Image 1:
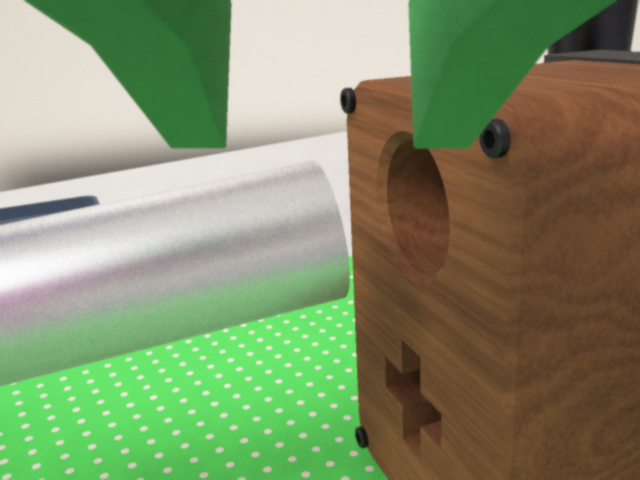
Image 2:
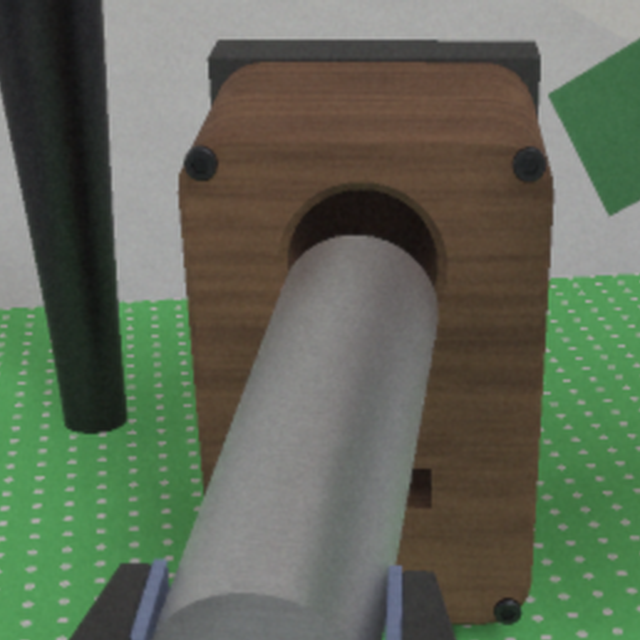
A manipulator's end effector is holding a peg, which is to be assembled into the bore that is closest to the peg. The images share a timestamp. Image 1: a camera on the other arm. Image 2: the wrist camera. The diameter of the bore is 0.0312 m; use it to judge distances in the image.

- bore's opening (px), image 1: (409, 208)
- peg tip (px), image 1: (326, 229)
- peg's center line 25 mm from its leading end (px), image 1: (213, 255)
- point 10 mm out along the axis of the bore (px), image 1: (369, 215)
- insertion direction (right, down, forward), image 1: [0.94, -0.16, 0.31]
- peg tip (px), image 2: (359, 311)
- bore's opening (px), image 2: (362, 268)
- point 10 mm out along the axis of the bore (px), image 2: (360, 285)
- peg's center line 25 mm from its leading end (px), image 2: (342, 372)
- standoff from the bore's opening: 20.3 mm
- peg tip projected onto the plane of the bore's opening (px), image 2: (363, 276)
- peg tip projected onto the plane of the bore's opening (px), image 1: (409, 215)
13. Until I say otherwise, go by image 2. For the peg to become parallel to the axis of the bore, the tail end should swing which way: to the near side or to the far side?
near side
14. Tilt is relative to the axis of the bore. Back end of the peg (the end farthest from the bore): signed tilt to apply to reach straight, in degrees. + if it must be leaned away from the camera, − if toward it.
-6°
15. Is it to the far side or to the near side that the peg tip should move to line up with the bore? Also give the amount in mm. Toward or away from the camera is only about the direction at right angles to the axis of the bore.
1.5 mm to the near side
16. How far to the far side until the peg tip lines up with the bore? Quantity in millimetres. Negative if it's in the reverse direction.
-1.5
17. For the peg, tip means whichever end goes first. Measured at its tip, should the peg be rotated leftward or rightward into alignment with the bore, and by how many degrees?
Leftward, 4°
